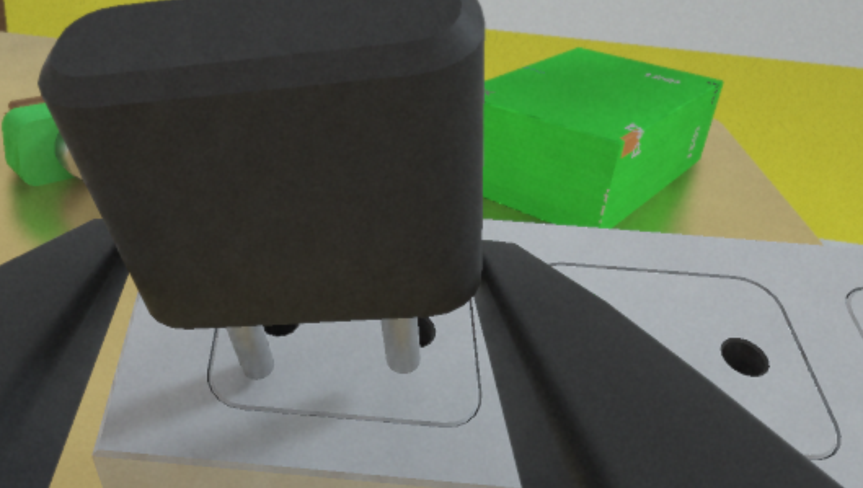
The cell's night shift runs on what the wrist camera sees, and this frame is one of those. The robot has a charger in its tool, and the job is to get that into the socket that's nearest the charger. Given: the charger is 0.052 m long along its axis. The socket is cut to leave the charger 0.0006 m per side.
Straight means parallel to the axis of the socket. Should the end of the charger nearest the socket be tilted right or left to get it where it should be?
left
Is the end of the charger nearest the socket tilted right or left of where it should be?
right
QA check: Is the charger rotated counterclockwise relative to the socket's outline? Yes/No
Yes
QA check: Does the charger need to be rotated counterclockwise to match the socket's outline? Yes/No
No
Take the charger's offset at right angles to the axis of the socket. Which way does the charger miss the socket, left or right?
left
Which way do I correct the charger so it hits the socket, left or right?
right
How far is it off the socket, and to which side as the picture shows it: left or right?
1 mm to the left
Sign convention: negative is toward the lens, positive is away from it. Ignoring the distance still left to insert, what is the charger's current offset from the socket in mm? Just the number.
-9
